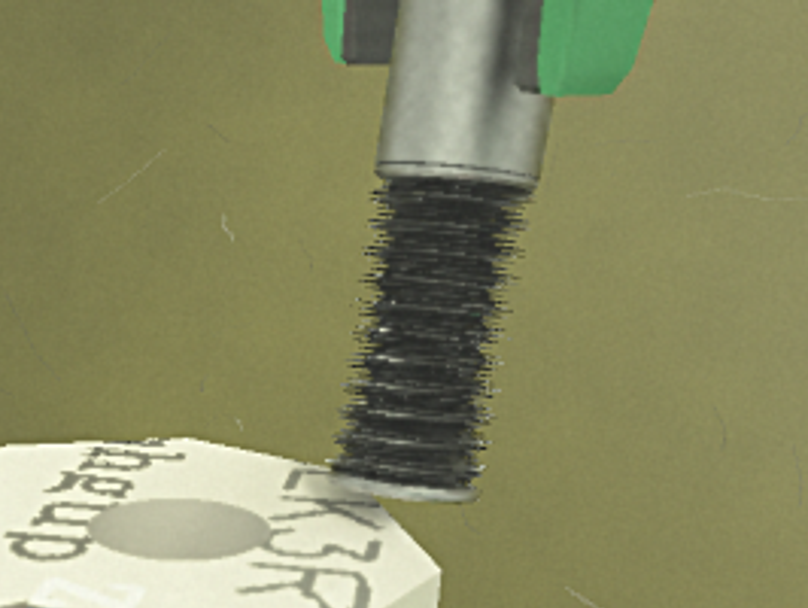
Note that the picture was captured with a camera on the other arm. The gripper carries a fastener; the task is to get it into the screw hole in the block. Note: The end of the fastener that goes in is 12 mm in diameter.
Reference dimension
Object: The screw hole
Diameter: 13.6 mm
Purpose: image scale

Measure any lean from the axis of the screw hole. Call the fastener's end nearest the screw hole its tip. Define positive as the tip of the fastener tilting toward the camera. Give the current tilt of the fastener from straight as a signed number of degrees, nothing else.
11.7

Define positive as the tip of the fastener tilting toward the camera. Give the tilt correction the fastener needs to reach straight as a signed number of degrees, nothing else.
-11.7

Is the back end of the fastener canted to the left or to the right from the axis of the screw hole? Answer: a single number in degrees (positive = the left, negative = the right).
-4.8

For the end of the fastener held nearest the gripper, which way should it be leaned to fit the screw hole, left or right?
left

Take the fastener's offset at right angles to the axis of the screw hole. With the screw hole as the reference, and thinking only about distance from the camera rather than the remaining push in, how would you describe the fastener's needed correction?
Closer to the camera

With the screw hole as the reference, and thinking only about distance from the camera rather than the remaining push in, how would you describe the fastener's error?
Further from the camera than the target

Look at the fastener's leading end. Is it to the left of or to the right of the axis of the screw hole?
Right
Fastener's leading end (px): (401,491)
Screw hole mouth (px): (178,528)
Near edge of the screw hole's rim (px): (170,561)
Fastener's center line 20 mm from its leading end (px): (449,213)
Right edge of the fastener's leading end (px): (478,500)
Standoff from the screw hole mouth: 1 mm
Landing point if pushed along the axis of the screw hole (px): (400,507)
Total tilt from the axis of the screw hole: 12.6 degrees
